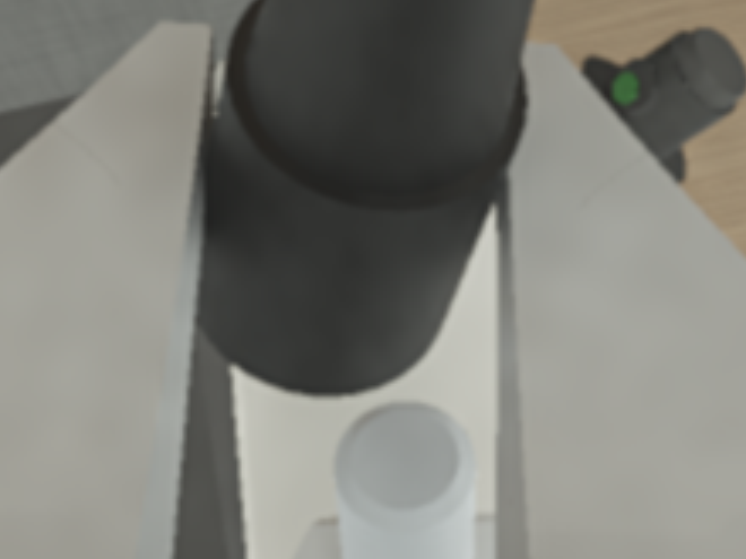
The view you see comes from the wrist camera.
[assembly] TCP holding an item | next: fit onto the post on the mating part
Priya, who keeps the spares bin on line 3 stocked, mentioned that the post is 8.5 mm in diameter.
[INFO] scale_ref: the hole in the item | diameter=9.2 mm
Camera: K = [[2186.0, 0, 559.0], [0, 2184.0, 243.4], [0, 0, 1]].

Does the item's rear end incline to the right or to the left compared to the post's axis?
right
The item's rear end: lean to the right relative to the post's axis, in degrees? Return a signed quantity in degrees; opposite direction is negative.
12
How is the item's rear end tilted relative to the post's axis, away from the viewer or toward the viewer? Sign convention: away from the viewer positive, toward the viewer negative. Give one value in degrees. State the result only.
2
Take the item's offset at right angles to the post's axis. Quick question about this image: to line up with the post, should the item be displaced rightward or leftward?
It should be displaced rightward.
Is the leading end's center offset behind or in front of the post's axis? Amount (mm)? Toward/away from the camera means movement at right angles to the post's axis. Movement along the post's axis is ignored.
behind, 5.8 mm
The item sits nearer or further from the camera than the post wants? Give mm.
Further, 5.8 mm.
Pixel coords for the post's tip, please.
(404, 458)
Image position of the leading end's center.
(317, 281)
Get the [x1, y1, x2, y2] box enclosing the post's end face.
[350, 409, 458, 509]
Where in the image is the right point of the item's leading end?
(447, 285)
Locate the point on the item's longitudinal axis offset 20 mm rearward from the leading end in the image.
(381, 75)
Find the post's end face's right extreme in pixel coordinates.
(459, 454)
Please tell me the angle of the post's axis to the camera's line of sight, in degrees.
23°
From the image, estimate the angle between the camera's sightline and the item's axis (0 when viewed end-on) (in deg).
31°
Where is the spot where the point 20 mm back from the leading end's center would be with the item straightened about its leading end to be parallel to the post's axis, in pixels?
(297, 87)
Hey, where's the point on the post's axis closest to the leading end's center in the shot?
(401, 370)
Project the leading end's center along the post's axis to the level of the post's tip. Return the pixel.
(327, 375)
